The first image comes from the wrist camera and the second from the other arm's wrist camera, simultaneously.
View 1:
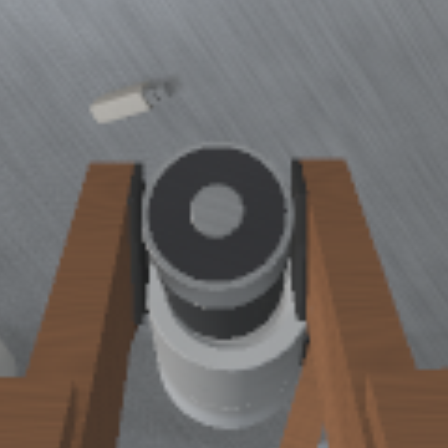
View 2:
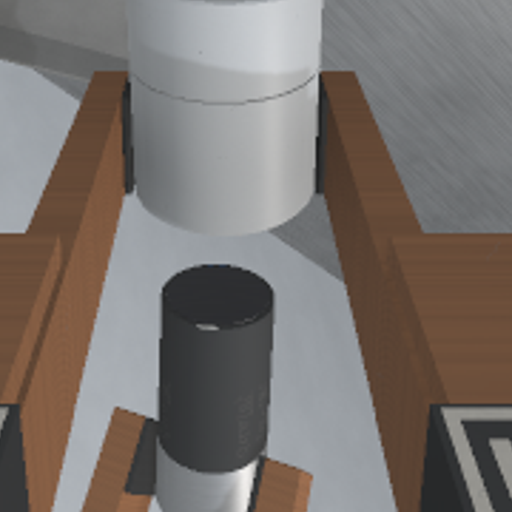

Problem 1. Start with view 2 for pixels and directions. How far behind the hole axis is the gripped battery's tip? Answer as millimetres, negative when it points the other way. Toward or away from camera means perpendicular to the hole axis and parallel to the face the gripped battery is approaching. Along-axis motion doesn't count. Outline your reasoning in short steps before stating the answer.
View 2: leading end at x=218, y=293, hole at x=224, y=179
View 1: leading end at x=224, y=277, hole at x=230, y=285
Let g be the gap along the axis, d the offset away from view 2's camera, and s the offset to the right in view 2
s ≈ -1.5 mm
In view 2 it looks 25.0 mm out along the axis: 0.83 g - 0.56 d = 25.0
In view 1 it looks 1.6 mm out along the axis: 0.38 g + 0.88 d + 0.3 s = 1.6
Solving: g = 24.5 mm, d = -8.3 mm
Answer: -8.3
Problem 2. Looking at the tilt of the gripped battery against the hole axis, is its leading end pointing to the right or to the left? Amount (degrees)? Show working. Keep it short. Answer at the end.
Leading end at x=218, y=293
50 mm back along its center line: x=210, y=489
If it were straight, that would be at x=218, y=456
The difference has a component of 8.2 px to the left
At about 4.1 px/mm, that's 8.2 / 4.1 = 2.0 mm
Its tail end leans asin(2.0 / 50) = 2° that way, so its leading end points to the right
Answer: 2° right
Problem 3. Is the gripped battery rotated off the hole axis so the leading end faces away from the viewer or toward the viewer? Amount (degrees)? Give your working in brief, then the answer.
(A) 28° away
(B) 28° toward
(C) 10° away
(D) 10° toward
Leading end at x=218, y=293
50 mm back along its center line: x=210, y=489
If it were straight, that would be at x=218, y=456
The difference has a component of 35.4 px toward the viewer
At about 3.96 px/mm, that's 35.4 / 3.96 = 8.9 mm
Its tail end leans asin(8.9 / 50) = 10° that way, so its leading end points away from the viewer
Answer: C
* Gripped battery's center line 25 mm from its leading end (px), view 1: x=221, y=248
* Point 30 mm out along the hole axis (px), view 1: x=230, y=230
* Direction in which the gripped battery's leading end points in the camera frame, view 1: [0.03, 0.44, 0.90]
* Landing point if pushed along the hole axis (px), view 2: x=217, y=201
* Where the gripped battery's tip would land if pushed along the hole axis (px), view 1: x=224, y=318
